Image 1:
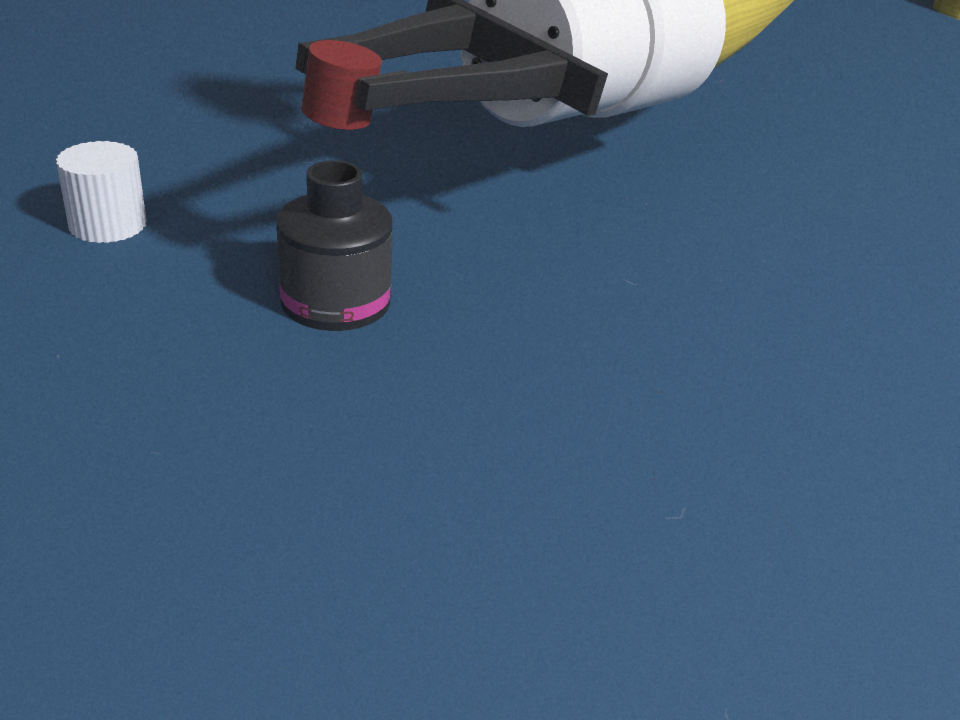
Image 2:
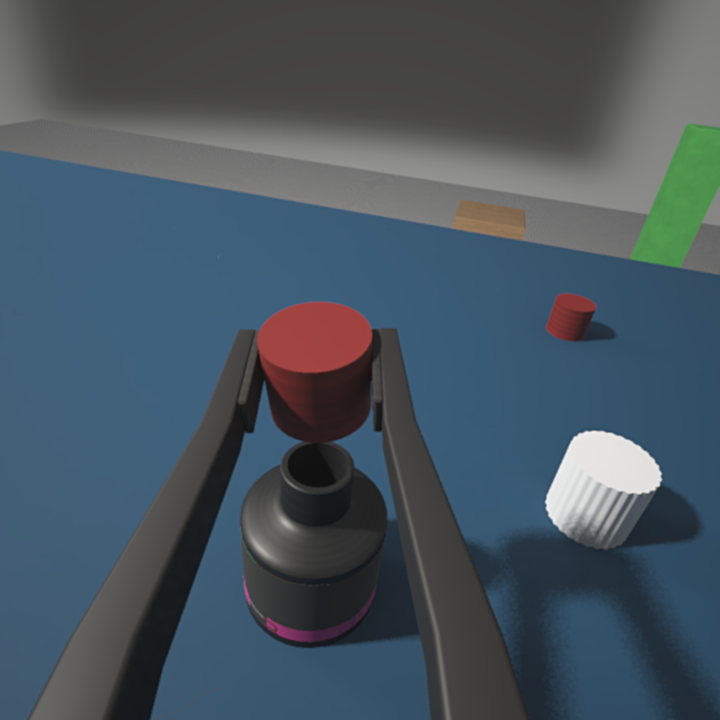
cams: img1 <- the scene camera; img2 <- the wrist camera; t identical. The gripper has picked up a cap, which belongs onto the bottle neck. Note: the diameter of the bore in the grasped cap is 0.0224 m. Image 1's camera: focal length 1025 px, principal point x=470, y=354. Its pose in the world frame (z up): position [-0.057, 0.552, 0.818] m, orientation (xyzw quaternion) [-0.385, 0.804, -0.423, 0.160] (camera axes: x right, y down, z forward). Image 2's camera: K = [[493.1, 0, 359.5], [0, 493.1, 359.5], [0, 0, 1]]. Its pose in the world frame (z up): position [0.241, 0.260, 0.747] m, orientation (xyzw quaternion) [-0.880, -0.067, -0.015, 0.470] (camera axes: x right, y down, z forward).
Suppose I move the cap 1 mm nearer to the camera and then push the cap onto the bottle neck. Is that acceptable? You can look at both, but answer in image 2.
No. That move goes the wrong way. Swing the cap's upper end 6° to the right and 7° further from the camera, pivoting on its lower end. Move the cap 1 mm further from the camera. Then push it straight on.
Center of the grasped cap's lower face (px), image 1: x=336, y=114
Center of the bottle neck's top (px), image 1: x=334, y=172
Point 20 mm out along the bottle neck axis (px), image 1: x=333, y=121
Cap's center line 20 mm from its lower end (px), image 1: x=344, y=60
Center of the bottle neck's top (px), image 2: x=317, y=464
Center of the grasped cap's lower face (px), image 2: x=321, y=404
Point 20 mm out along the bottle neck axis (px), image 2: x=321, y=408
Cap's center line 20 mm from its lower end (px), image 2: x=315, y=342
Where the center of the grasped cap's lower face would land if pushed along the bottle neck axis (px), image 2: x=317, y=467
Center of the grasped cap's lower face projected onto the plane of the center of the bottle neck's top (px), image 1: x=336, y=171
